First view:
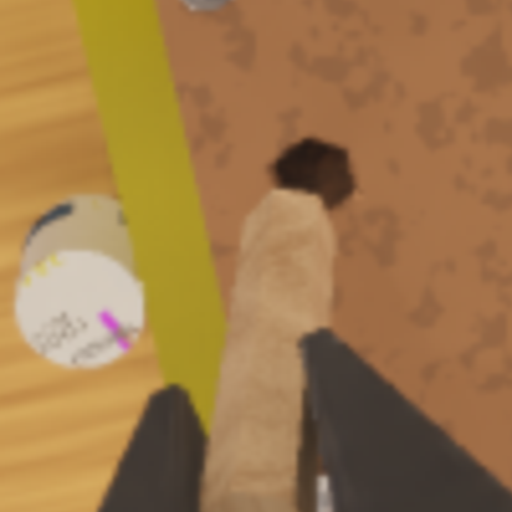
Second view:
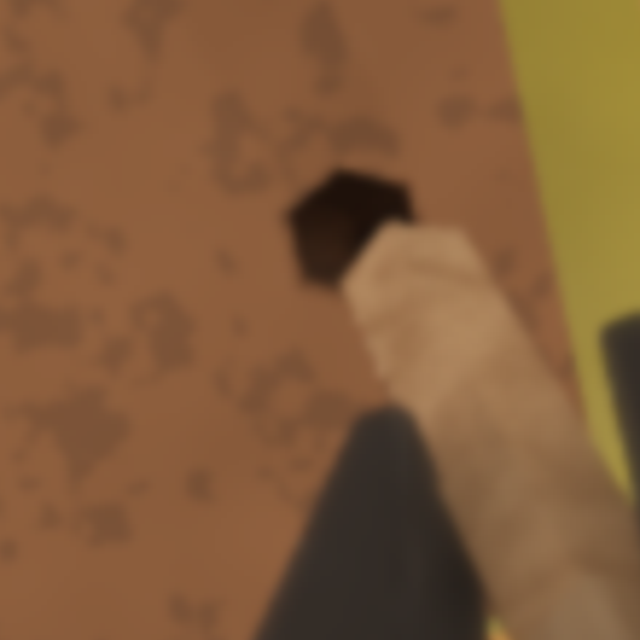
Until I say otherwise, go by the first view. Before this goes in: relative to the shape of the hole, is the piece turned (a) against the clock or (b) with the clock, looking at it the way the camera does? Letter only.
a
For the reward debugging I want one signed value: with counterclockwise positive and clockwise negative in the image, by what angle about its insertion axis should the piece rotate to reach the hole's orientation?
-10°
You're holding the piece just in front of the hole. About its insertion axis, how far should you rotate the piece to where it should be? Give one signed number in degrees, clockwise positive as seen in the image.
+10°
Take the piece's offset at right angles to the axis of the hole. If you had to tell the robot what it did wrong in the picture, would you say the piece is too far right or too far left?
I'd say it's too far left.
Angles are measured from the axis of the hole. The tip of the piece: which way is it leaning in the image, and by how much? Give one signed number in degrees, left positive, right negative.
-5°
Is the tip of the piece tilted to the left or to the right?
The tip is tilted to the right.
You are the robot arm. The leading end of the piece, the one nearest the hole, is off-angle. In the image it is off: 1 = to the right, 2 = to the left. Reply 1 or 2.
1
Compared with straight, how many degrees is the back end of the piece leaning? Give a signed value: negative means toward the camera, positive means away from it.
+2°
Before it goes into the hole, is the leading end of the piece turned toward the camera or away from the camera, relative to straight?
toward
